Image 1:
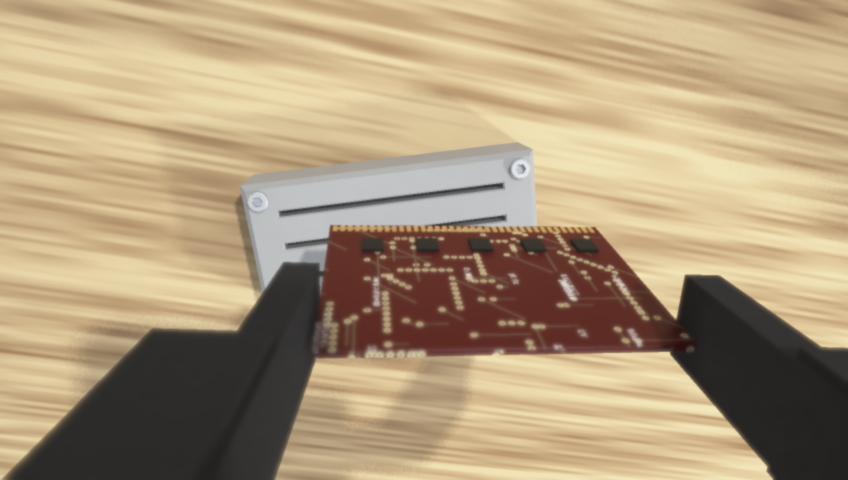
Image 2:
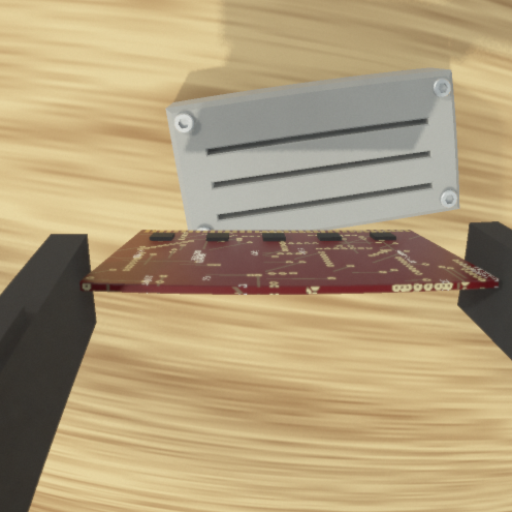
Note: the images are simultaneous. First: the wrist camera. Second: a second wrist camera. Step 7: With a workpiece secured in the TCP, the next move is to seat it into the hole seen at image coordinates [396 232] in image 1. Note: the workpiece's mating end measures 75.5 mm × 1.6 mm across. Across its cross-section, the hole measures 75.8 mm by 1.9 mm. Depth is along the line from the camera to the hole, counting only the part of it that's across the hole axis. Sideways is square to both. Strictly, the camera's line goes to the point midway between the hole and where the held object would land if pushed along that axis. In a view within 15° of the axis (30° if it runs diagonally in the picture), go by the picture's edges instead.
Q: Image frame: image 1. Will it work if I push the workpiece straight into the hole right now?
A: No. Tilt the workpiece's rear end 10 deg toward the top of the picture, pivoting on its leading end. Twist it 8 deg anticlockwise, as seen from its rear end. Move the workpiece 18.7 mm to the left and 10.0 mm toward the bottom of the picture. Then push it straight in.
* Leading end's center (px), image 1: x=465, y=228
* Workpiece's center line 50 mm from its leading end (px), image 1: x=505, y=333
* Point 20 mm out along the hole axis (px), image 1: x=398, y=250
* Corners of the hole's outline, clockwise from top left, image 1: x=288, y=243, x=501, y=216, x=502, y=221, x=289, y=249
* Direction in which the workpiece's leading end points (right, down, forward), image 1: [-0.09, -0.44, 0.89]
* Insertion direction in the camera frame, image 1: [-0.08, -0.28, 0.96]
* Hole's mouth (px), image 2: x=325, y=169
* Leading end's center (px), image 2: x=277, y=233
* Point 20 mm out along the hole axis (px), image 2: x=336, y=183
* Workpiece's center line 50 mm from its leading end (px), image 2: x=293, y=280
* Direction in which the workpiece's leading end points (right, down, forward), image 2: [0.05, -0.10, 0.99]
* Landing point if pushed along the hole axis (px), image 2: x=270, y=200
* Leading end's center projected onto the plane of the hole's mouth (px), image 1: x=451, y=202
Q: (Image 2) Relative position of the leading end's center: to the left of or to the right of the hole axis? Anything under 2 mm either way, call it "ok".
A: Left
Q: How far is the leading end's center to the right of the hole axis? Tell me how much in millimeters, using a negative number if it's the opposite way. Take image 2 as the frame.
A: -21.1
